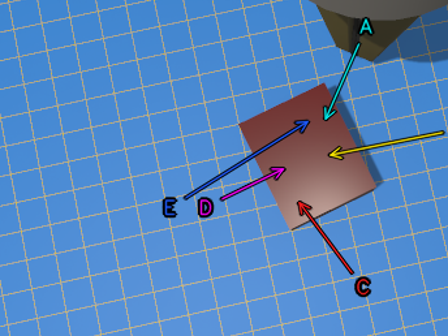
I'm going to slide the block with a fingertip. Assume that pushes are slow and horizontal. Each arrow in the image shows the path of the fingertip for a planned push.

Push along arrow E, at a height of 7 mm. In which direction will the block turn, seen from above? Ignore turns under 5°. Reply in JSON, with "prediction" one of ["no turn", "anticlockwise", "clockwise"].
{"prediction": "clockwise"}
